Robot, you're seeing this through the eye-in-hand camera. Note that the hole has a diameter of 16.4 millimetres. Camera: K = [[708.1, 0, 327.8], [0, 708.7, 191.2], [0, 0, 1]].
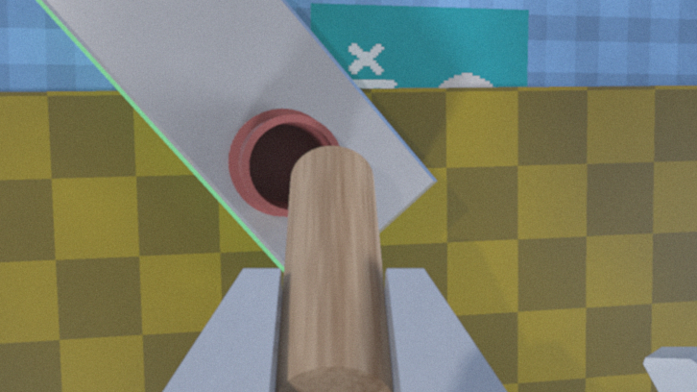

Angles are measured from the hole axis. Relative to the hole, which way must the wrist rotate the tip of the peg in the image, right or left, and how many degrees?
Left, 8 degrees

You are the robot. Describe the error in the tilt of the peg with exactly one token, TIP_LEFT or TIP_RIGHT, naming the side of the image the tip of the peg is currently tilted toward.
TIP_RIGHT

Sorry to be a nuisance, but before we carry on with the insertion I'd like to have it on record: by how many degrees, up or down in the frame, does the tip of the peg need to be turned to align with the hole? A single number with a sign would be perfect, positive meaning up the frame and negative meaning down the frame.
-32°

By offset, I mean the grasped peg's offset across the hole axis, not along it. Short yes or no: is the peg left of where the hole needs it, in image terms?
No

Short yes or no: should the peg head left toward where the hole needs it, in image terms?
Yes

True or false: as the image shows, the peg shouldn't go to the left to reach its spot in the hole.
False

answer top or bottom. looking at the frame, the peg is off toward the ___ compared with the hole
bottom
